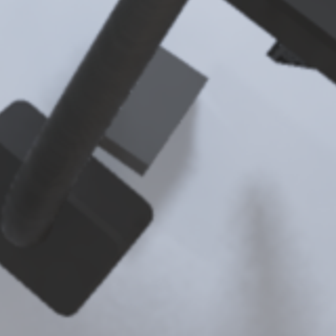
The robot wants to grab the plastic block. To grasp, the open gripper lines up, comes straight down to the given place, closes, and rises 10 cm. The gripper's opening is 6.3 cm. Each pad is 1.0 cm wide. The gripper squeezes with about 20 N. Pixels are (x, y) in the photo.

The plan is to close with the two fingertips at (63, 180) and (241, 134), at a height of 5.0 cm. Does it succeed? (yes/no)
no
